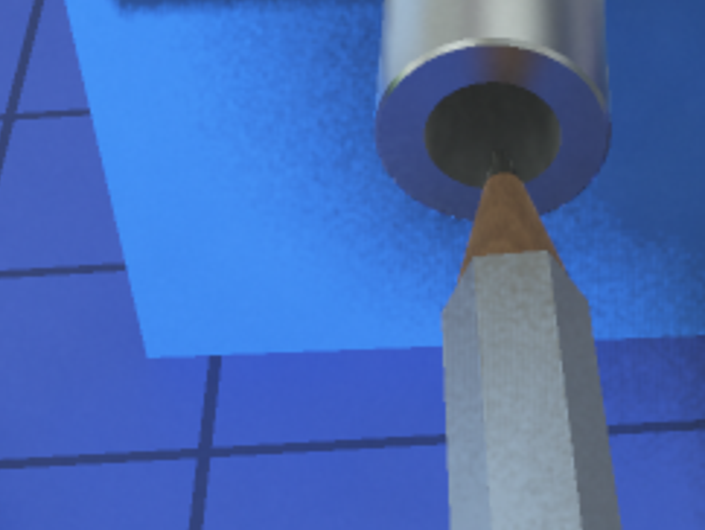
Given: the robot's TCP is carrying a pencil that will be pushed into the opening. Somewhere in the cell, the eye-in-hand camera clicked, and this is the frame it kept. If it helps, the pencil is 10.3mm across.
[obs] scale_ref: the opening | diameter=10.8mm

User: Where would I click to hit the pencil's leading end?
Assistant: [500, 155]
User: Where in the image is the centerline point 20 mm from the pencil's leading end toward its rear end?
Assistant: [514, 299]
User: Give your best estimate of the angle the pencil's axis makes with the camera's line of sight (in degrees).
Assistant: 31°
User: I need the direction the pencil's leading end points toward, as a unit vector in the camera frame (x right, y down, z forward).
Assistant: [-0.02, -0.50, 0.87]
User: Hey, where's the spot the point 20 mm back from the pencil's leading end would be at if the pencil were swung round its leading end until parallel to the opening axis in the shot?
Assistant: [499, 332]
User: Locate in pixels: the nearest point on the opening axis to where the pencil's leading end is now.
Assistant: [492, 146]
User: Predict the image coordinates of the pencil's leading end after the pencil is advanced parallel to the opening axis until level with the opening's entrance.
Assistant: [500, 145]
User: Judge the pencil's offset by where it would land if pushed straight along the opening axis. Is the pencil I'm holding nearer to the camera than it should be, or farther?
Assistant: It's farther than it should be.
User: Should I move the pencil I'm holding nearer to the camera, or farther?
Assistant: I should move it nearer.
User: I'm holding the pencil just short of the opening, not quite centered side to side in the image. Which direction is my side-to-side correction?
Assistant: Leftward.
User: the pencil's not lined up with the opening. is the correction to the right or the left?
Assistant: to the left
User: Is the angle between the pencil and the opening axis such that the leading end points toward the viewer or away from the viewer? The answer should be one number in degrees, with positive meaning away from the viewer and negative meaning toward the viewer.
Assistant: 9
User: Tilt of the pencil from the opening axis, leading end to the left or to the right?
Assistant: Left
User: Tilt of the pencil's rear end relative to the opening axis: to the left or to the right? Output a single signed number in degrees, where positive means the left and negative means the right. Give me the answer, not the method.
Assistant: -3
